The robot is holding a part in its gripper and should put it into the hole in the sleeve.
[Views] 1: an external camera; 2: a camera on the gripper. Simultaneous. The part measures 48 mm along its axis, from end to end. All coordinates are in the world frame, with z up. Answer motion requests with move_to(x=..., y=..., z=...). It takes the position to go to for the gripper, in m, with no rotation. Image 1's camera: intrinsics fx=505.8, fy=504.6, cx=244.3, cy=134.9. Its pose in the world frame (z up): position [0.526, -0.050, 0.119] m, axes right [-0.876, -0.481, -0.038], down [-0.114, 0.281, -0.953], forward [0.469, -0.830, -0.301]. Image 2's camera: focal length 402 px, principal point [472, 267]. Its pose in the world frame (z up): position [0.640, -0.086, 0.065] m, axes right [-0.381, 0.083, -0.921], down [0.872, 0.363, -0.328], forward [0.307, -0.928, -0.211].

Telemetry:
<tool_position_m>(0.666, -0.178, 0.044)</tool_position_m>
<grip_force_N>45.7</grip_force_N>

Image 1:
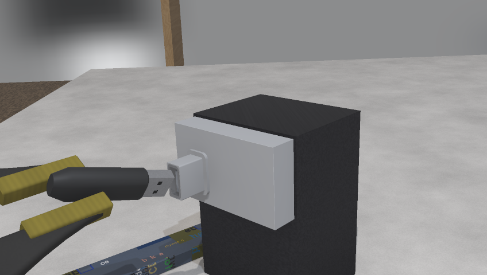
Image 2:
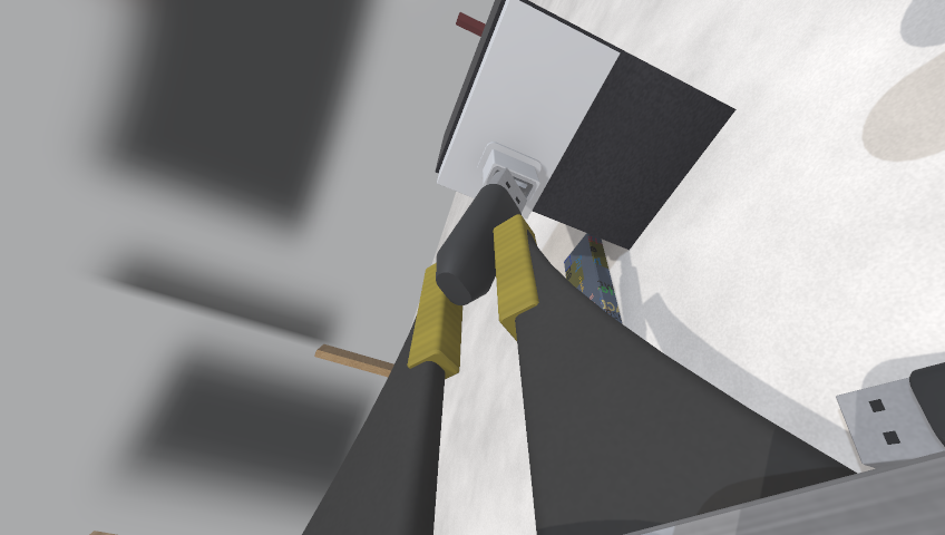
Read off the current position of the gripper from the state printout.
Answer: (0.666, -0.178, 0.044)
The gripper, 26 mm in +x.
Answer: move_to(x=0.692, y=-0.178, z=0.044)
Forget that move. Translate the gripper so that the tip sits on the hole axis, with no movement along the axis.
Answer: move_to(x=0.667, y=-0.178, z=0.043)
